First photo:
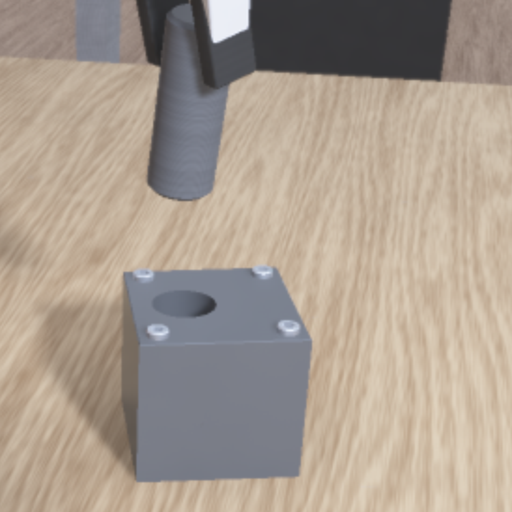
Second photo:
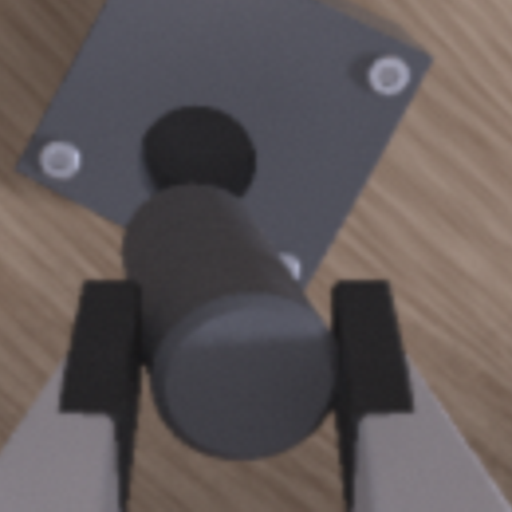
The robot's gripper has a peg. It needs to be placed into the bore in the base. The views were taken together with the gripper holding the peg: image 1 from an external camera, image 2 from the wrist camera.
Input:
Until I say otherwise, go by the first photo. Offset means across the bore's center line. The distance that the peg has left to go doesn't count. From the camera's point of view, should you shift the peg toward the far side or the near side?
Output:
The far side

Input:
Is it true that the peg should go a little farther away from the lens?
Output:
Yes

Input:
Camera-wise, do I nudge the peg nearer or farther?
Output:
farther

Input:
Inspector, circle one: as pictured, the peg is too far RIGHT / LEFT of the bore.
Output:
Left

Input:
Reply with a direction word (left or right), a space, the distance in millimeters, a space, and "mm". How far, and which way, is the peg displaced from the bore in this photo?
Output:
left 2.5 mm

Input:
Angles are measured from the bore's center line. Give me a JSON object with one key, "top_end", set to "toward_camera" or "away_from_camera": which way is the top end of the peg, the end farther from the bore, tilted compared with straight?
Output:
{"top_end": "toward_camera"}

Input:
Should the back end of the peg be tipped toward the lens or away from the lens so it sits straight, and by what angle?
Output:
Away from the lens, 6.5°

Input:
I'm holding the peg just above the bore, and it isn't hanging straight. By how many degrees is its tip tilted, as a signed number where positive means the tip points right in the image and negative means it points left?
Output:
-5.3°
